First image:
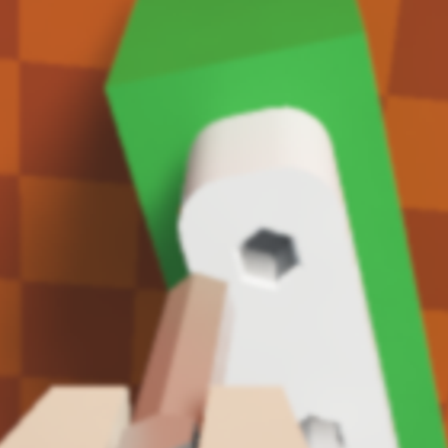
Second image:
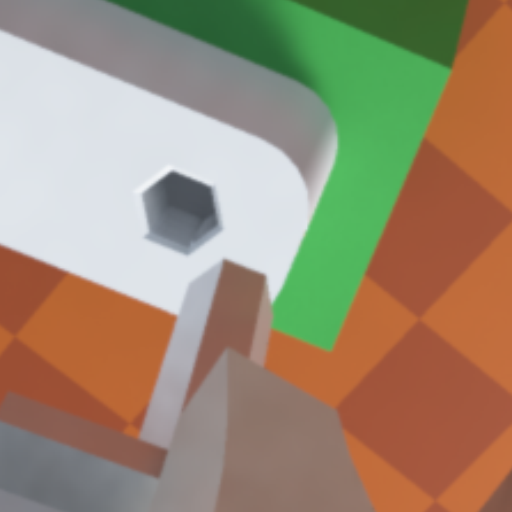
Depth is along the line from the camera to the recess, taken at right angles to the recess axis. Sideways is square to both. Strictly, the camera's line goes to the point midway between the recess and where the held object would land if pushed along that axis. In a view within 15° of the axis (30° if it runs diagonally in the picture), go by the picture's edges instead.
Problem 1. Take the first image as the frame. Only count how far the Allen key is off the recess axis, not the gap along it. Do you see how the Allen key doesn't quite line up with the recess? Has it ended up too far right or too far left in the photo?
It's ended up too far left.
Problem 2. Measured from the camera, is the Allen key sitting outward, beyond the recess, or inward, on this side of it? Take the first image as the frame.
Inward
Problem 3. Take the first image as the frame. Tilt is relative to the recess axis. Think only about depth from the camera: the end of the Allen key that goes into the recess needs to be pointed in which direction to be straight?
Toward the camera
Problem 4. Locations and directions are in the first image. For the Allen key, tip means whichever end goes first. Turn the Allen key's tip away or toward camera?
toward
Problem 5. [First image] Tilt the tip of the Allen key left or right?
Left
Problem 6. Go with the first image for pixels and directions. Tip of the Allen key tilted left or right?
Right
